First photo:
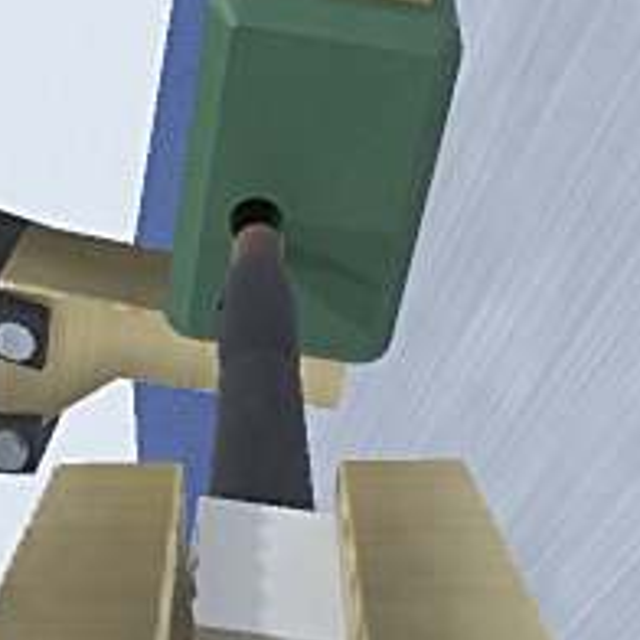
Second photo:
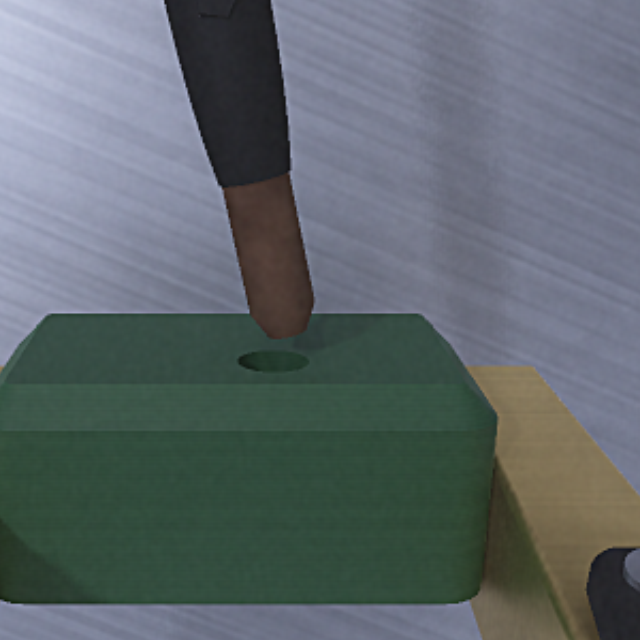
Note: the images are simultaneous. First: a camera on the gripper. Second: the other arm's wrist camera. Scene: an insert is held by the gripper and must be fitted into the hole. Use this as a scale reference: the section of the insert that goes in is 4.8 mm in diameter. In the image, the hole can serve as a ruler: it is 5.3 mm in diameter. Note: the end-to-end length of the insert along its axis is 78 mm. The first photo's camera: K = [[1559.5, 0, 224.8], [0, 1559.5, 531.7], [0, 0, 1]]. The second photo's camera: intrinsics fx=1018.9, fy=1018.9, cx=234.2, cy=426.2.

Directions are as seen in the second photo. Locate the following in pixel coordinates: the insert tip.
(287, 332)

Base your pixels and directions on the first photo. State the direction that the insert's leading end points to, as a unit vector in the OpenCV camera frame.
[0.02, -0.45, 0.89]

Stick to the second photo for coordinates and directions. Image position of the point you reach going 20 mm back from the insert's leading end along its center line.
(227, 47)

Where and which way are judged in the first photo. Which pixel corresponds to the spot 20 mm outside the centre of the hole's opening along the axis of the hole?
(247, 333)

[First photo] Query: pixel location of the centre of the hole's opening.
(256, 222)

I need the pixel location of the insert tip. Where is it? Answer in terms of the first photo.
(258, 243)

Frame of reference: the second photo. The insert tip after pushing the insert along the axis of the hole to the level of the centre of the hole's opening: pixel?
(287, 359)

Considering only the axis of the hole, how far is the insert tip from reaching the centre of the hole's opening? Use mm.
2.1 mm

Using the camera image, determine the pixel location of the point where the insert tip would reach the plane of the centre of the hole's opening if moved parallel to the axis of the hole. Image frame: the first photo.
(259, 232)

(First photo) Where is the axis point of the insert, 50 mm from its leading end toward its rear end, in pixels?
(260, 456)

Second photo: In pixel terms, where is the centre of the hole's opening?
(273, 361)

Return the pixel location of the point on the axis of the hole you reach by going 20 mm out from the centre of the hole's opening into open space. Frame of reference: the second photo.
(277, 73)

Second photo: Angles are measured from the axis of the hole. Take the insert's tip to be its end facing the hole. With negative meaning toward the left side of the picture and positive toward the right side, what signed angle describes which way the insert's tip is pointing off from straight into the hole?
+13°

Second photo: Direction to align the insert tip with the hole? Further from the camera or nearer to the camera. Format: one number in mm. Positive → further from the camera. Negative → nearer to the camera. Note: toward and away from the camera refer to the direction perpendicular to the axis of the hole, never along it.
-0.5

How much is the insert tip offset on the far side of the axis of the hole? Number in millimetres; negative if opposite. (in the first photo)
1.1

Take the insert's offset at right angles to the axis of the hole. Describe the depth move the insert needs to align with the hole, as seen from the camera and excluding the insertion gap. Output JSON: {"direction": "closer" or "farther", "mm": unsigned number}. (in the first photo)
{"direction": "closer", "mm": 1.1}

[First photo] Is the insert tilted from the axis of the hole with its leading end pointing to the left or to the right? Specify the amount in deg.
left, 1 deg

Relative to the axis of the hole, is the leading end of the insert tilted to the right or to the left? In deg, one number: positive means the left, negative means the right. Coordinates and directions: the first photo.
1
